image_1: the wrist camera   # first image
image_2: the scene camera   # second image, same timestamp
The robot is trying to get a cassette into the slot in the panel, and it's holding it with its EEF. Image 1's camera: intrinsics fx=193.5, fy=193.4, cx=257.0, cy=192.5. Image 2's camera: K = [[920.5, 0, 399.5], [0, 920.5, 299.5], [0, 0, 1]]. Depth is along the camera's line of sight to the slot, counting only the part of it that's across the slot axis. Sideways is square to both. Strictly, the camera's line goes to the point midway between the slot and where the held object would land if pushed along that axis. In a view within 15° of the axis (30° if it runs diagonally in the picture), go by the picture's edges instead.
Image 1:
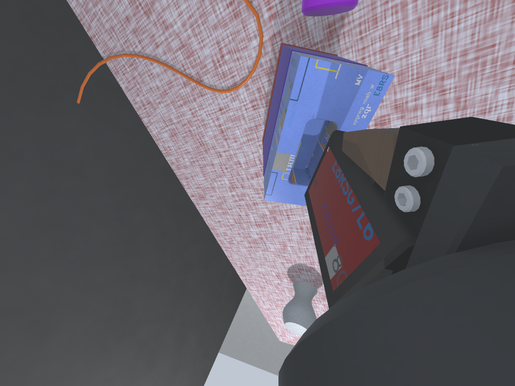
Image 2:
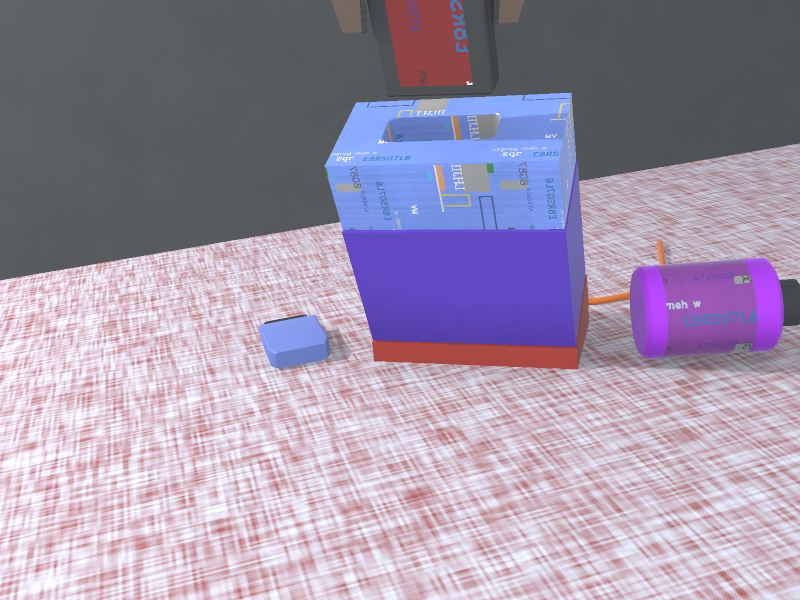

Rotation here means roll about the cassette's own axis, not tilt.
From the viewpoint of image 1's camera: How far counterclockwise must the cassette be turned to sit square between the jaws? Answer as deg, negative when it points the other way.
19

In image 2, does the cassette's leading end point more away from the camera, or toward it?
Away
